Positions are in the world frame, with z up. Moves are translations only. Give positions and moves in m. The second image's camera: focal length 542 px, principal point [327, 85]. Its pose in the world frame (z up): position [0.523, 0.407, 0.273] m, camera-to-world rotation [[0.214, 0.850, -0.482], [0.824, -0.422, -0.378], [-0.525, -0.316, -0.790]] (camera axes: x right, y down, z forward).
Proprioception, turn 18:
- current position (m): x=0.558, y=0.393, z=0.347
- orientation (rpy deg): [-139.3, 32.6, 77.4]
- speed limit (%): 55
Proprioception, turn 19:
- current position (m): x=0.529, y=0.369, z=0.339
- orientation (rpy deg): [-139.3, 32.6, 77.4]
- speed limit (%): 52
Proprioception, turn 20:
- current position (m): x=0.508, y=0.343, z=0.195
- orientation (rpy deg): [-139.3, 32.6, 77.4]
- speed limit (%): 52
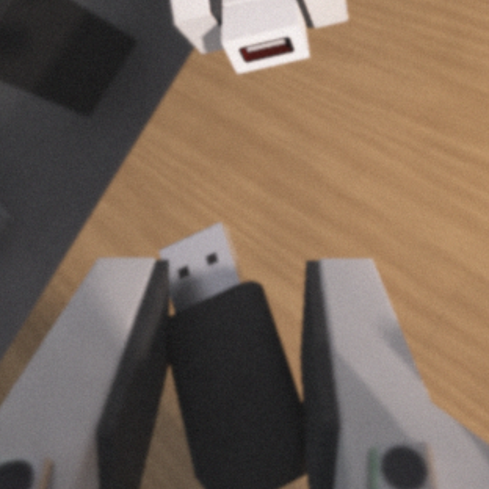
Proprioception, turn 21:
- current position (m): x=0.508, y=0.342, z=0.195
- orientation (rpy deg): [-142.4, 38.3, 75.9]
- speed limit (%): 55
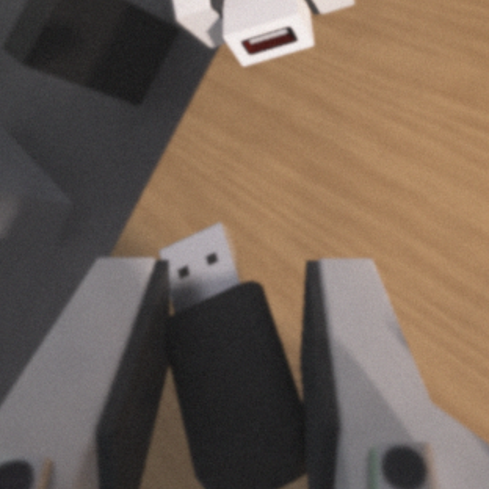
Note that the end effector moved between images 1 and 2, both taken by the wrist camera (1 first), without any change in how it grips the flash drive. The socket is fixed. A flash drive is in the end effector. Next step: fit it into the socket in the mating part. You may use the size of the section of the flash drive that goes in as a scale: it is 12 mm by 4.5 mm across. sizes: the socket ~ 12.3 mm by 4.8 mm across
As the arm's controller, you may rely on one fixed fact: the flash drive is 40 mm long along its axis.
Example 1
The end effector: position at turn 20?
x=0.508, y=0.343, z=0.195
